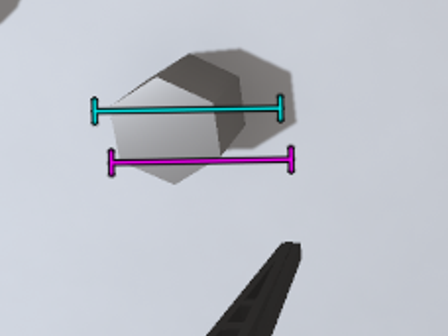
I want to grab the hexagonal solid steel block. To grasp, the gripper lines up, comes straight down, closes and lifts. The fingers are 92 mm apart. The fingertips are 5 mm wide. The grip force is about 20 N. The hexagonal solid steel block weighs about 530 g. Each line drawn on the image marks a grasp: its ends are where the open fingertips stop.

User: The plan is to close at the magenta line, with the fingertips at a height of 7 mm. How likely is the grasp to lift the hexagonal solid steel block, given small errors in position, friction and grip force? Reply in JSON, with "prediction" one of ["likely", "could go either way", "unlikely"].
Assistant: {"prediction": "unlikely"}
